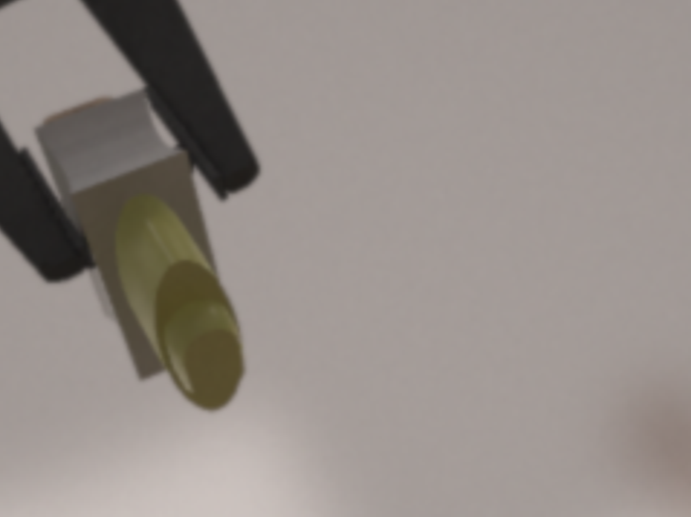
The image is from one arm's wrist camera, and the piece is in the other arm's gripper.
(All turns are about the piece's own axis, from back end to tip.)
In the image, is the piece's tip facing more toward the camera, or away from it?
toward

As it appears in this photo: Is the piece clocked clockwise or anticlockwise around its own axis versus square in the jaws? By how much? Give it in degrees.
clockwise, 6.2 degrees
